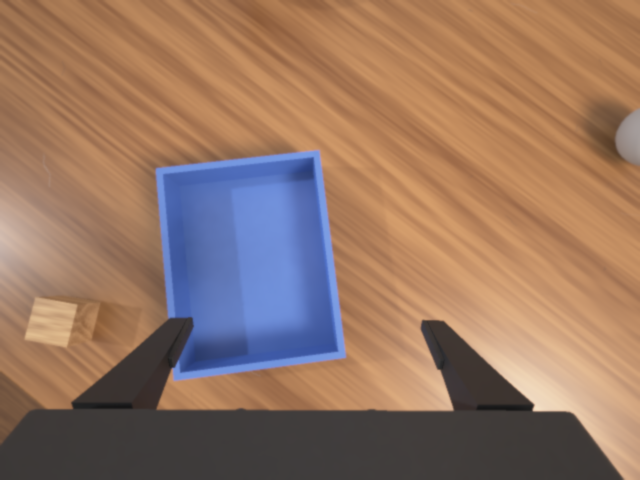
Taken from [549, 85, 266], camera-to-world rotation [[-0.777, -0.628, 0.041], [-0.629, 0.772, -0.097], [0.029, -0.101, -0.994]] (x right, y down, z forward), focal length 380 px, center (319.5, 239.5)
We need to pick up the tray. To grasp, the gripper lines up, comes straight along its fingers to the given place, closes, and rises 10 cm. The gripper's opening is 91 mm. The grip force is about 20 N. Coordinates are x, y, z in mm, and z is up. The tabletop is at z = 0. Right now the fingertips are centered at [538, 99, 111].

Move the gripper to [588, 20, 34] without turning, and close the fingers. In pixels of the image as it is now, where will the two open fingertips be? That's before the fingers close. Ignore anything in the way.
[252, 156] and [396, 159]

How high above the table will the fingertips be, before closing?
34 mm

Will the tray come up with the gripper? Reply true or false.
false

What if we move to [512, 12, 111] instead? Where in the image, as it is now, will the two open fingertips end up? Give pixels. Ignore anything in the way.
[379, 194] and [592, 198]

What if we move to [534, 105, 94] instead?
[203, 333] and [408, 335]

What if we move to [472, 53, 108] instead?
[391, 334] and [607, 336]

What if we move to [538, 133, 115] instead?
[131, 393] and [370, 395]

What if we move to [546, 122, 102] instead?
[147, 350] and [365, 352]

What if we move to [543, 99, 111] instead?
[183, 313] and [410, 315]
